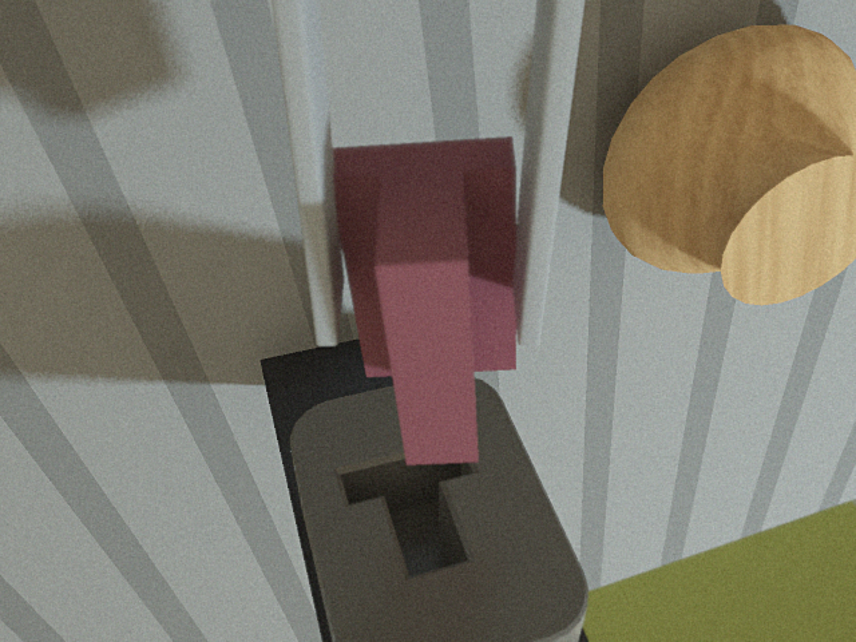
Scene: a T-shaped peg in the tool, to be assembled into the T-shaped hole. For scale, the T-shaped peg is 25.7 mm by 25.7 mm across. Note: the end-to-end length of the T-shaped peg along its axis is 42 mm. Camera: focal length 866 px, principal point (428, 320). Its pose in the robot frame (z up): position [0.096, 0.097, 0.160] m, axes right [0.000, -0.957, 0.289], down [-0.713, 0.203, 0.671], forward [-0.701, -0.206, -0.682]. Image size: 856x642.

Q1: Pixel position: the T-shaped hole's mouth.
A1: (419, 508)
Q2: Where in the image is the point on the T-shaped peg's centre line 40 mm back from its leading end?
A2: (422, 211)
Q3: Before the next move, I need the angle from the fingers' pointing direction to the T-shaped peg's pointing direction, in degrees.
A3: 4 degrees
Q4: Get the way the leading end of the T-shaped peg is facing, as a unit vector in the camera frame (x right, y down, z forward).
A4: [0.07, 0.69, 0.72]
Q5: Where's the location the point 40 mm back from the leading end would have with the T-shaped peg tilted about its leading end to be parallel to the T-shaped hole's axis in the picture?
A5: (444, 206)
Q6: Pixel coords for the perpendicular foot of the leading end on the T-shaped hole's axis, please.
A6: (418, 394)
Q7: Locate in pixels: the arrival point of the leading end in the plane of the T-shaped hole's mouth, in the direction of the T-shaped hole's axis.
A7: (439, 512)
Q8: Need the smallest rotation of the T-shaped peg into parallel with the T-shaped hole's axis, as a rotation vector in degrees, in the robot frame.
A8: [0, 0, -4]
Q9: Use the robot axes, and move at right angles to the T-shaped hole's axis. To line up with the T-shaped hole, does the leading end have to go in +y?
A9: Yes
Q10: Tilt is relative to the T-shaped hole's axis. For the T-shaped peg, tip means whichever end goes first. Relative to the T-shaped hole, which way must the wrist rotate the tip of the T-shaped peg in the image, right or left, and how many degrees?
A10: Left, 4 degrees
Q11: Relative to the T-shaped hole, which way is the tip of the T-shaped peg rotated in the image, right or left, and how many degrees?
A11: Right, 4 degrees
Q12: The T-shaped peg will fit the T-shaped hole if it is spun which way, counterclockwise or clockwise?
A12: counterclockwise
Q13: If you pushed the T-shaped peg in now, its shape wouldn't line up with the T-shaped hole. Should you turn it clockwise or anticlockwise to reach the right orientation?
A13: Turn it anticlockwise.
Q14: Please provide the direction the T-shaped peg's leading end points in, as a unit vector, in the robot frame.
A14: [-1.00, -0.08, 0.00]
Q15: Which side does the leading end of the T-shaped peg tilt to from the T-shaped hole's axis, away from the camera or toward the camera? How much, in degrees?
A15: Away, 1 degree
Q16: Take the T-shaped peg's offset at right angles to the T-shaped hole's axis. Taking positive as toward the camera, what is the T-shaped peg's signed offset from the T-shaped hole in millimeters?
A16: +1.1 mm
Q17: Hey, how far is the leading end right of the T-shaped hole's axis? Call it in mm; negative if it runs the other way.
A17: 3.9
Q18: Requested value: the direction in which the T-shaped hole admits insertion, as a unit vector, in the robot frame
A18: [-1.00, 0.00, 0.00]
